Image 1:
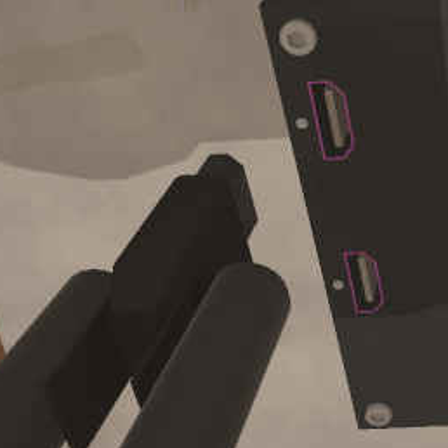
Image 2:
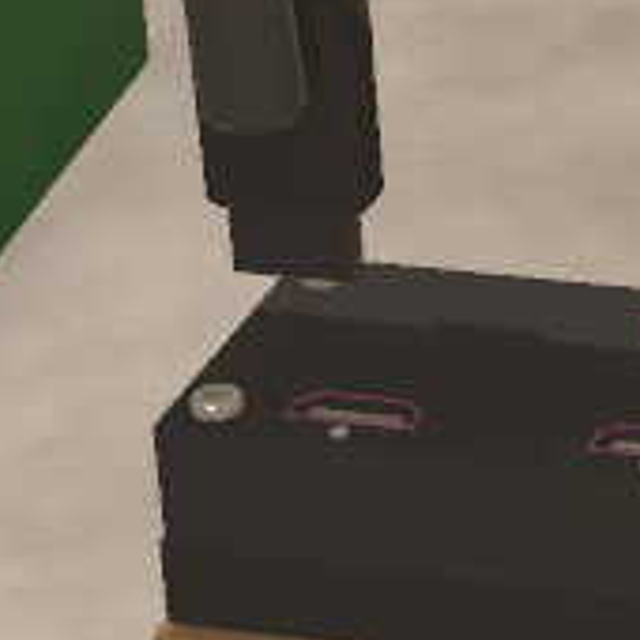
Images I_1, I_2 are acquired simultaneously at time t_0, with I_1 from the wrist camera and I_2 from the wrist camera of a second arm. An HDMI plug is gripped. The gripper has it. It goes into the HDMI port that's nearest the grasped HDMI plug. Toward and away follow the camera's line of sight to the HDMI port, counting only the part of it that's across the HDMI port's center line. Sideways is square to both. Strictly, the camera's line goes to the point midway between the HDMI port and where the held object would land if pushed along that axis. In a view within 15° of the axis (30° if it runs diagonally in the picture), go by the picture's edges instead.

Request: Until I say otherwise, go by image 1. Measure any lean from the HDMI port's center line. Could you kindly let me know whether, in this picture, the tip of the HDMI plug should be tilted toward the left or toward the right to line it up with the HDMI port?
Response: The tip should be tilted toward the left.
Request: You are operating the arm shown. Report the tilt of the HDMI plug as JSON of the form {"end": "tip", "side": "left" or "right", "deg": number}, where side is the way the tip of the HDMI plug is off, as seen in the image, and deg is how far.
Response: {"end": "tip", "side": "right", "deg": 2}
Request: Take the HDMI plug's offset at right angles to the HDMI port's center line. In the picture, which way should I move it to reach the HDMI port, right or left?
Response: right
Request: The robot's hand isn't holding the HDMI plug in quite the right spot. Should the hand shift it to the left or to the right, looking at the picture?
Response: It should shift it to the right.
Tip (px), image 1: (236, 192)
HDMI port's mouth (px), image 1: (332, 121)
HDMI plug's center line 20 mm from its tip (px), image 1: (188, 276)
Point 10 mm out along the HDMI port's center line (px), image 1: (321, 149)
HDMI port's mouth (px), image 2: (356, 409)
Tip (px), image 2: (302, 269)
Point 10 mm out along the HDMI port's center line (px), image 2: (351, 334)
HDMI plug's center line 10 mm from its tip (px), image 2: (294, 188)
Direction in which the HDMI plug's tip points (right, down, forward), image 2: [-0.01, 0.91, 0.40]
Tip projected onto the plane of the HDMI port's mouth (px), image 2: (317, 454)
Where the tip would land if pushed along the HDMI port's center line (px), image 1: (274, 120)
